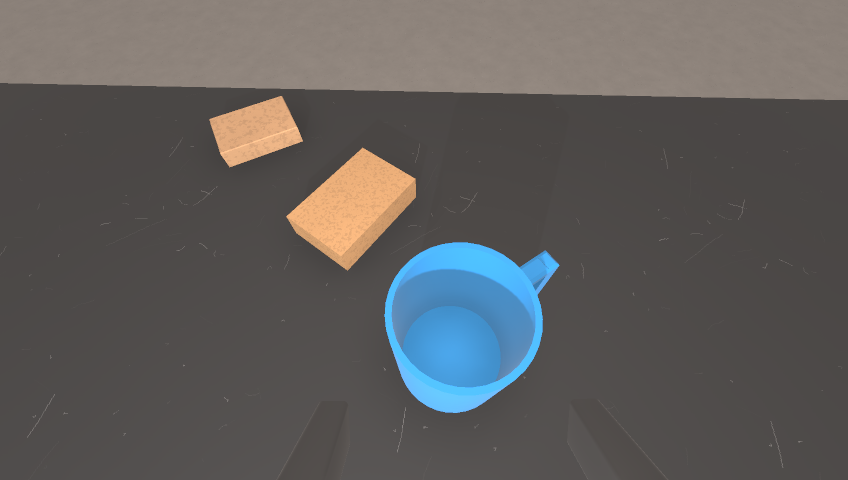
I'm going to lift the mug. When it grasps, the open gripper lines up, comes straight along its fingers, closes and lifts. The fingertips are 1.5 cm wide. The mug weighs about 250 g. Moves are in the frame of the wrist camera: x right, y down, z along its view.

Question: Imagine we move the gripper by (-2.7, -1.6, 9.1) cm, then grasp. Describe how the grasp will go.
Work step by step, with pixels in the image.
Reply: Open fingertips: (333, 311) and (452, 310)
Their height above the table: 8.8 cm
Way in: clear.
The fingers overlap it by 2.4 cm from their tips.
Width at the pads: 0.6 cm
Once gripped, the pads press on it about 10° from head-on.
Weight: about 250 g
Center of mass: (462, 334)
The pads can hold that.
Answer: It's held firmly, and lifts cleanly.

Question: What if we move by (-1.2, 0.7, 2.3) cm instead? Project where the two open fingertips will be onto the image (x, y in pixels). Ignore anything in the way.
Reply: (329, 410) and (508, 409)

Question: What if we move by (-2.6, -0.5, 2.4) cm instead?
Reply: (291, 377) and (469, 375)

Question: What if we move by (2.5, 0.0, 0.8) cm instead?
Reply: (433, 410) and (636, 409)

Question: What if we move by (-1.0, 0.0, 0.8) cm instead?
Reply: (323, 411) and (528, 409)
